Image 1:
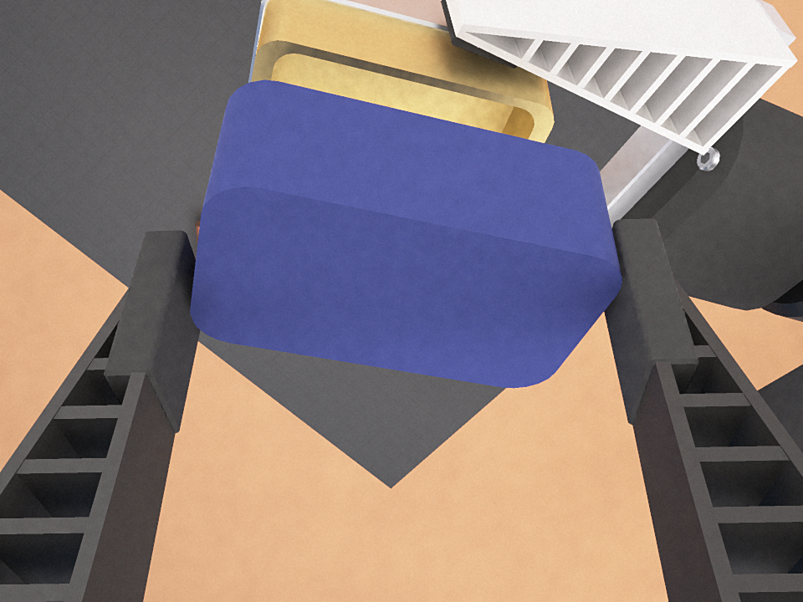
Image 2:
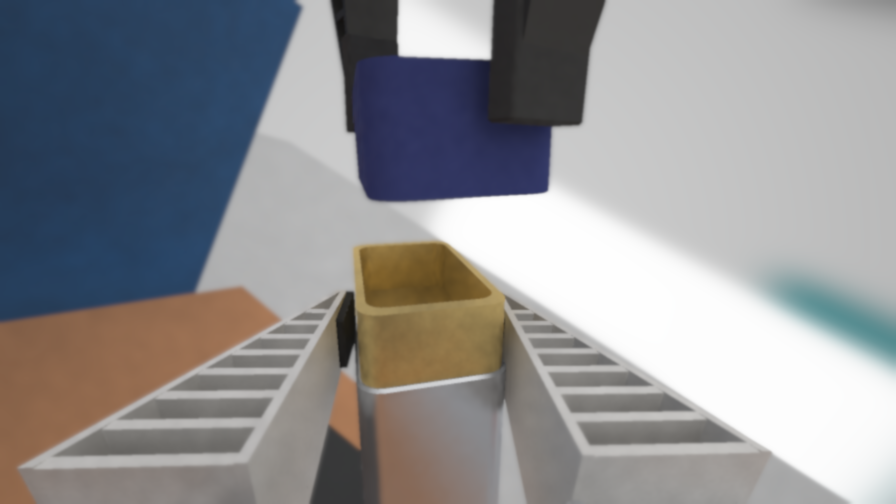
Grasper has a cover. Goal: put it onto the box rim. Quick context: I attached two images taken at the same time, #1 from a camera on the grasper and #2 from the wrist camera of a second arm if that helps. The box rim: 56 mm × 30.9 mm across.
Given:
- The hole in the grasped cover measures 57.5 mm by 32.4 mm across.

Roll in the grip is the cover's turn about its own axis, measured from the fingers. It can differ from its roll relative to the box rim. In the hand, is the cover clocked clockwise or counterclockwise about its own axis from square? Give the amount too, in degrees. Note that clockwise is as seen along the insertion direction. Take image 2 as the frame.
Clockwise, 18 deg

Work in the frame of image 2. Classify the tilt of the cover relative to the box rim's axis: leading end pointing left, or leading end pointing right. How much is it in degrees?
Right, 1 deg

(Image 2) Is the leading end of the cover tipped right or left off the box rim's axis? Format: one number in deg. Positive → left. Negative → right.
-1

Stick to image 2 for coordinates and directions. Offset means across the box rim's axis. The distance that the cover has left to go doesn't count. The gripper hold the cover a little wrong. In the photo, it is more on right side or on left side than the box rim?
Right side

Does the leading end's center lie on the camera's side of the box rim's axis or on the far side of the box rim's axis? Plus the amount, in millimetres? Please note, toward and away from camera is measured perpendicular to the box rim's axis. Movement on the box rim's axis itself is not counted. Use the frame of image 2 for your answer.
Far side, 1.0 mm

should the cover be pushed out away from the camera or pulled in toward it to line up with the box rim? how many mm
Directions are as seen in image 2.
pulled in toward the camera, 1.0 mm
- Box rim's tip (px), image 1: [393, 140]
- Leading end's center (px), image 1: [401, 197]
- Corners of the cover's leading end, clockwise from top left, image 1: [231, 68], [615, 158], [527, 293], [209, 232]
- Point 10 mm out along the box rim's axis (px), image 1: [393, 175]
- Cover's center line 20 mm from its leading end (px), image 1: [399, 289]
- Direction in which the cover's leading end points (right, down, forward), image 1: [0.01, -0.79, 0.62]
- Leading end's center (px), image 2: [434, 183]
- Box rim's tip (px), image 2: [414, 267]
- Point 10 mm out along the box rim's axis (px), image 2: [413, 230]
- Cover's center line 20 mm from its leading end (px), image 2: [432, 98]
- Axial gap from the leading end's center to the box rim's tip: 21.7 mm
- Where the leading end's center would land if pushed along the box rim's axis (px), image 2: [434, 265]
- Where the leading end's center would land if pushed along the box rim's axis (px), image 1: [401, 117]
